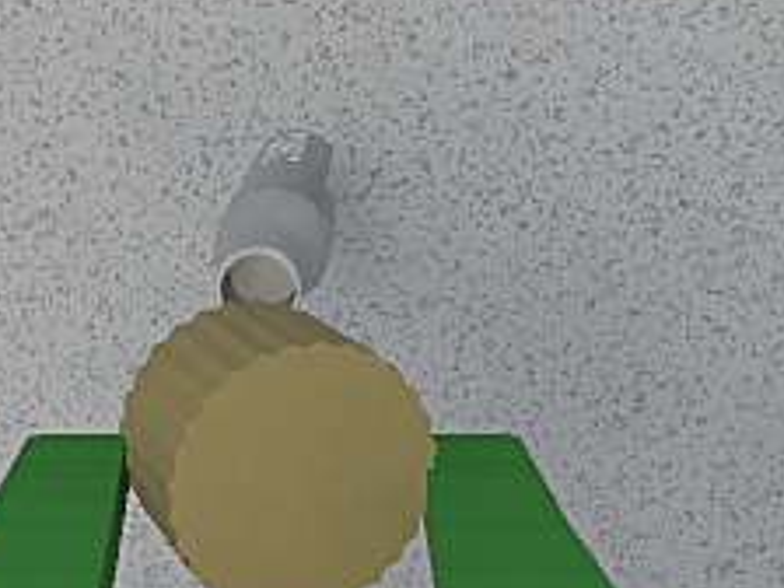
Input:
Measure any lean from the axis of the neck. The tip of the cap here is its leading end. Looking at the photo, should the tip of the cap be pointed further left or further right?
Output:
It should be pointed further right.
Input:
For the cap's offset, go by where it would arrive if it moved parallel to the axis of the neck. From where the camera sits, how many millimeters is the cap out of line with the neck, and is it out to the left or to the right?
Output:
7 mm, to the right
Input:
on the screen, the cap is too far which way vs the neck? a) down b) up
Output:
b
